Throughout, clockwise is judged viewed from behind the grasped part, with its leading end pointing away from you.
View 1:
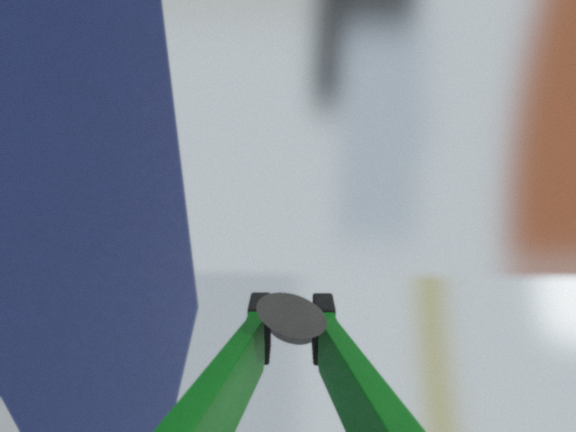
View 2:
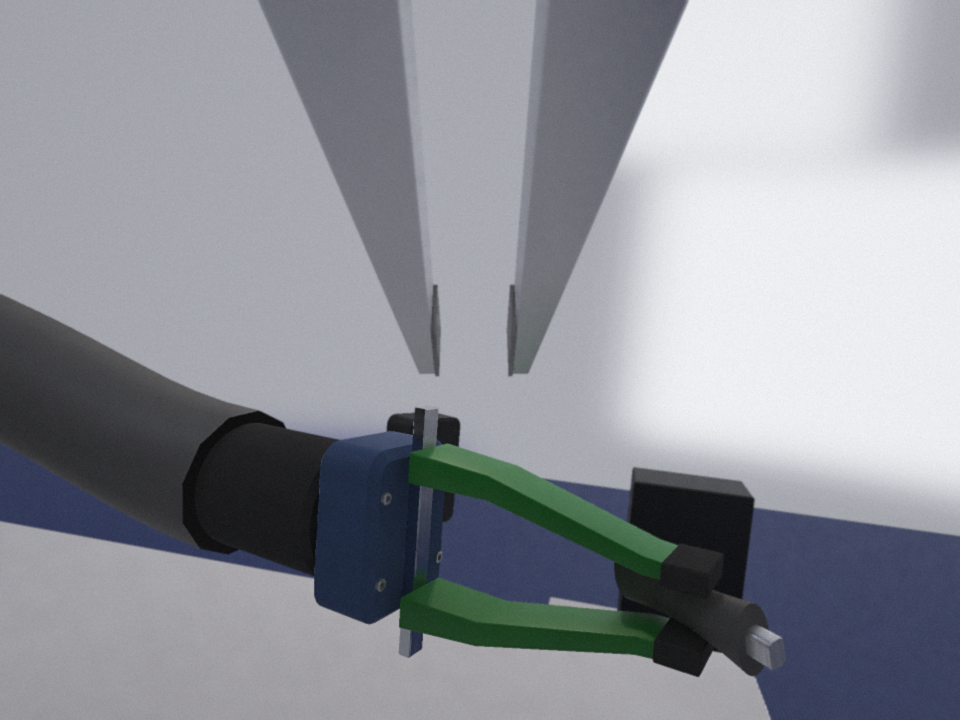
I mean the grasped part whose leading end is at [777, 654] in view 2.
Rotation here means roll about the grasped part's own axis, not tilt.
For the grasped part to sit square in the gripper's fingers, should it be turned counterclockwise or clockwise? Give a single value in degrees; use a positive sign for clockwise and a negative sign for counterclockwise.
-17
